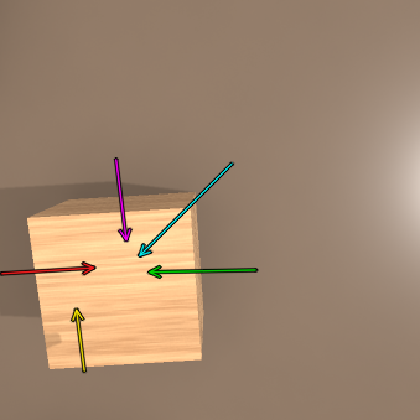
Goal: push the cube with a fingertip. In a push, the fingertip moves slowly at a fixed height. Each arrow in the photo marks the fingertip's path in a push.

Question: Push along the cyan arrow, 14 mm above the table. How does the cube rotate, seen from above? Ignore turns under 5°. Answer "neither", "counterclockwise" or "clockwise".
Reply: counterclockwise
